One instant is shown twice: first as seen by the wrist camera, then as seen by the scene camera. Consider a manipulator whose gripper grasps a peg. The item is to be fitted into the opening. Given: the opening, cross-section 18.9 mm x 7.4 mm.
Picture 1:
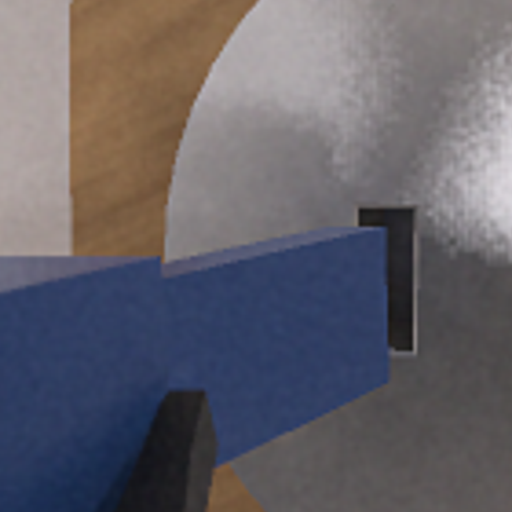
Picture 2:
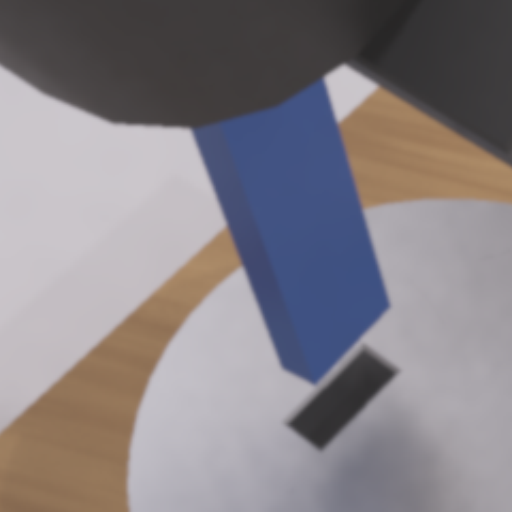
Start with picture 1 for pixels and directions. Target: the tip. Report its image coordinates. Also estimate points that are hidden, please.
[362, 303]

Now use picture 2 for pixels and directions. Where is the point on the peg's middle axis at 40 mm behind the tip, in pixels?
[272, 146]

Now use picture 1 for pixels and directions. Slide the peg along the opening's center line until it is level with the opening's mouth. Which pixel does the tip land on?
[385, 281]

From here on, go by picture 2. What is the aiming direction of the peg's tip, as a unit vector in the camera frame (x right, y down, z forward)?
[0.19, 0.59, 0.78]

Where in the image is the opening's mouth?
[342, 396]

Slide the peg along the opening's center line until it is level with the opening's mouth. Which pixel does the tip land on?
[341, 396]

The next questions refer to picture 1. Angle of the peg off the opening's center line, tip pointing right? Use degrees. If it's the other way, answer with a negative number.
15

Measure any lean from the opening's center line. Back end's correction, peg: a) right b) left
a

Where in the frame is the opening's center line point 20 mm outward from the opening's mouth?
[358, 306]

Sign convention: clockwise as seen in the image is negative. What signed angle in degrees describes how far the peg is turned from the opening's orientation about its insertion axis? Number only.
2

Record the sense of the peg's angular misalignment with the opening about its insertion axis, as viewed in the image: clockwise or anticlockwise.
anticlockwise

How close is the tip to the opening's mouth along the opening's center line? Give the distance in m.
0.0173 m

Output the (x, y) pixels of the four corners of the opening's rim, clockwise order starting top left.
[358, 208], [413, 209], [412, 351], [357, 350]

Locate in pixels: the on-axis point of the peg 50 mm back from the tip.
[125, 386]

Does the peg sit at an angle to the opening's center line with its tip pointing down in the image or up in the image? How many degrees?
Down, 1°

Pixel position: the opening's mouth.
[385, 280]

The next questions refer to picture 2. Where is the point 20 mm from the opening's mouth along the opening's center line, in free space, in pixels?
[337, 330]

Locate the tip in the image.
[337, 340]
